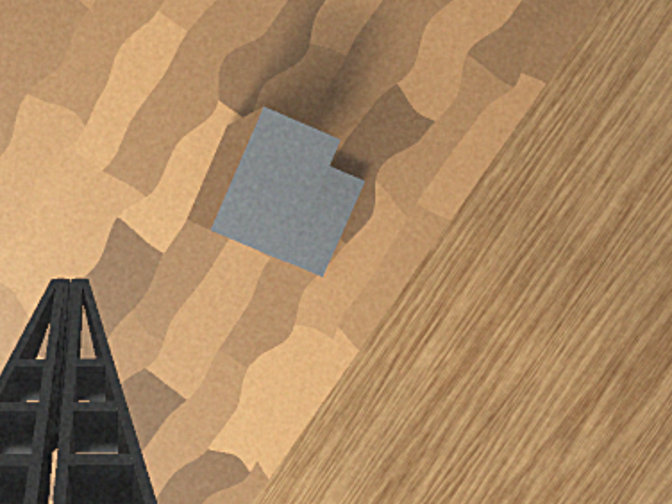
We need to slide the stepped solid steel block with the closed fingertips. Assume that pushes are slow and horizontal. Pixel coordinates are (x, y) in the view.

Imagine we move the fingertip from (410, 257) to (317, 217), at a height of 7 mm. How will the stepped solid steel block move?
It slides along with almost no turn.
